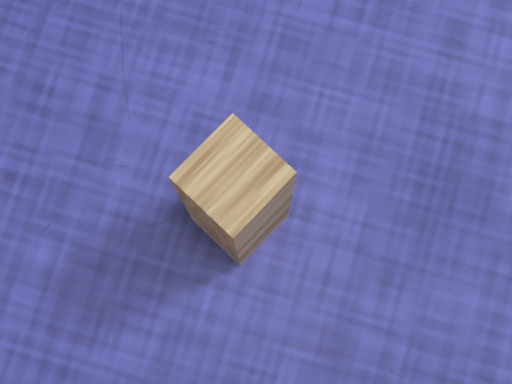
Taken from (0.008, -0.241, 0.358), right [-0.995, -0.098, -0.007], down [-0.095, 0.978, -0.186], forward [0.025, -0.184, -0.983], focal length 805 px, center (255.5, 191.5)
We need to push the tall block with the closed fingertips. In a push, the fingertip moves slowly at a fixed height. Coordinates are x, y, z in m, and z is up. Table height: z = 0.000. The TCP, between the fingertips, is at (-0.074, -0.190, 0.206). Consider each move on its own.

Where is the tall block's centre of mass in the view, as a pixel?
(237, 199)

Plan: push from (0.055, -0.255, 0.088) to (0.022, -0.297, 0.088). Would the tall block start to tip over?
Yes

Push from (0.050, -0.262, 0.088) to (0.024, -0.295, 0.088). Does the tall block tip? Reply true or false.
true
